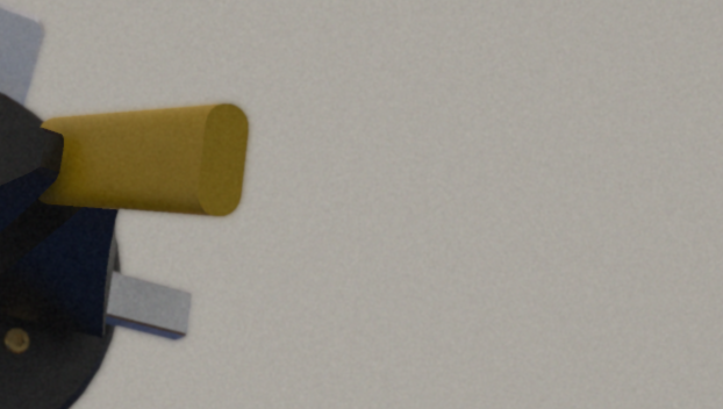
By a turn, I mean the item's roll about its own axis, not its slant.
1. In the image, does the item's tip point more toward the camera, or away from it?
toward
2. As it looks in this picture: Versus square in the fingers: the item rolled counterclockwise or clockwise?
counterclockwise
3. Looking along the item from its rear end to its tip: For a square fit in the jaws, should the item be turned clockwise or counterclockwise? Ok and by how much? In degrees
counterclockwise, 9°
